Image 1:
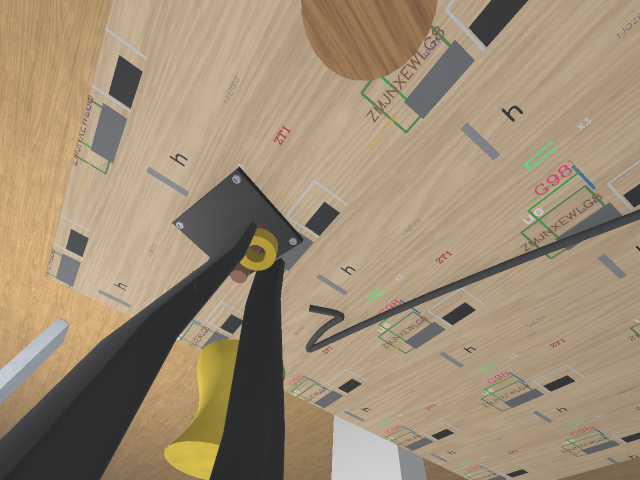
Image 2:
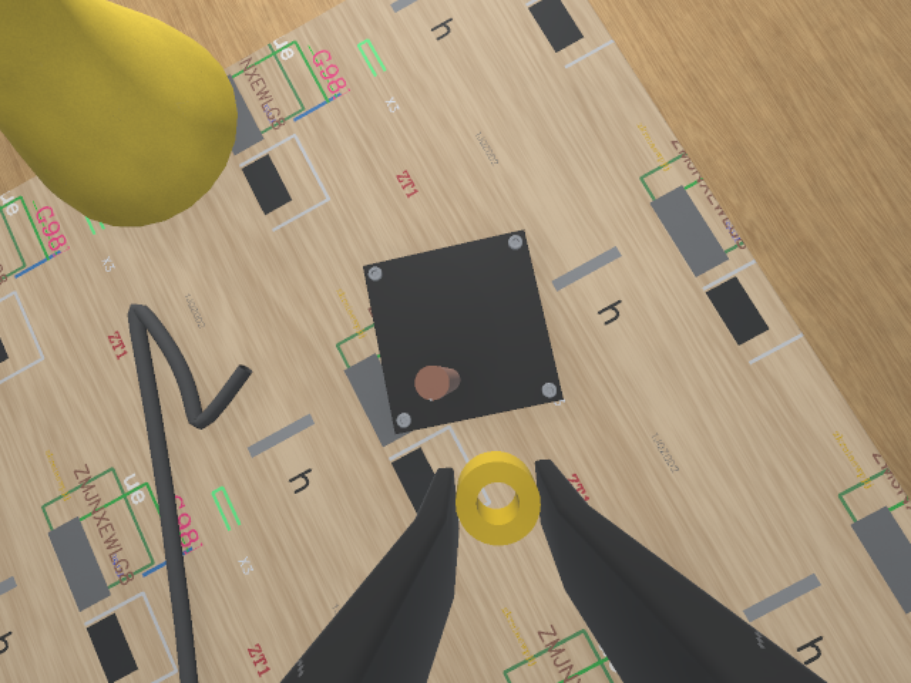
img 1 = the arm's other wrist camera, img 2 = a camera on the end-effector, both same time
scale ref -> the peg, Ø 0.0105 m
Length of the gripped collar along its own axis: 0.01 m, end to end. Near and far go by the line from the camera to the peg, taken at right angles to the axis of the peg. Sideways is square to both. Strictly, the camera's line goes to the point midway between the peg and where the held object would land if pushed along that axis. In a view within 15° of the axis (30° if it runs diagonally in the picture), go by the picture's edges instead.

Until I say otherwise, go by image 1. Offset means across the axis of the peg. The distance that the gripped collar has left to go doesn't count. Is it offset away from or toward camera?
Toward
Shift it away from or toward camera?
Away
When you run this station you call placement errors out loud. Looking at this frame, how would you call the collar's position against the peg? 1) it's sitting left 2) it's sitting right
2
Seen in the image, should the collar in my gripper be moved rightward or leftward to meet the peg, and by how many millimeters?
Leftward, 3 mm
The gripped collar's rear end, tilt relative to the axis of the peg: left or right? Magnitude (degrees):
right, 2.4 degrees
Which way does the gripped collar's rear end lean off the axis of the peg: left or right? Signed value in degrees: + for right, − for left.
2.4
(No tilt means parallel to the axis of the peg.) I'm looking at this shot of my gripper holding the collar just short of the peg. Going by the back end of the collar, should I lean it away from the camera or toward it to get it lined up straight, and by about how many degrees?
Away from the camera, 5.2°
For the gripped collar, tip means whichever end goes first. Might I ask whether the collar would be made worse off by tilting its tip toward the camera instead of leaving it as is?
No
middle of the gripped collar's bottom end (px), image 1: [259, 244]
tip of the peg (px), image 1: [238, 276]
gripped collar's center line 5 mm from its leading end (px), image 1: [257, 249]
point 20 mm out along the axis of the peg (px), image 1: [227, 298]
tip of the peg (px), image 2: [432, 382]
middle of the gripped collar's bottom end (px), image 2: [495, 489]
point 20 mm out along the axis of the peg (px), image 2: [422, 384]
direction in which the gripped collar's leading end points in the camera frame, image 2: [0.04, -0.02, 1.00]
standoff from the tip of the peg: 6 mm
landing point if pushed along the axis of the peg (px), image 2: [495, 483]
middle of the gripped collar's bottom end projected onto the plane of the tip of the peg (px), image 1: [261, 239]
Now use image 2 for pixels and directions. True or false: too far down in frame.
True
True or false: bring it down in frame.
False
